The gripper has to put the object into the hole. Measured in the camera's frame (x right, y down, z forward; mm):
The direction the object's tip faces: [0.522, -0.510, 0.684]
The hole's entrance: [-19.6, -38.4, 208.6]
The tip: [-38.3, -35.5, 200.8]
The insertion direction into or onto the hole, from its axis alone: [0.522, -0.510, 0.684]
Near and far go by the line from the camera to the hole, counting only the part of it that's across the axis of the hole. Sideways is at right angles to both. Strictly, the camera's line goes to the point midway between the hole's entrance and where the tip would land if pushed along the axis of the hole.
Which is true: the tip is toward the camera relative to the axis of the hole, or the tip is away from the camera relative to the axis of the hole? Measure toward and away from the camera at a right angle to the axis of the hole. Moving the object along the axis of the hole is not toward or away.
Away
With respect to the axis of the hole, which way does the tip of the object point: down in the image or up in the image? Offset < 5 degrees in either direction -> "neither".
neither
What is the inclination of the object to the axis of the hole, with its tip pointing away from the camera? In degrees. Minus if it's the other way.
0
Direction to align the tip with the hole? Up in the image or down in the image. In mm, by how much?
Down, 9 mm
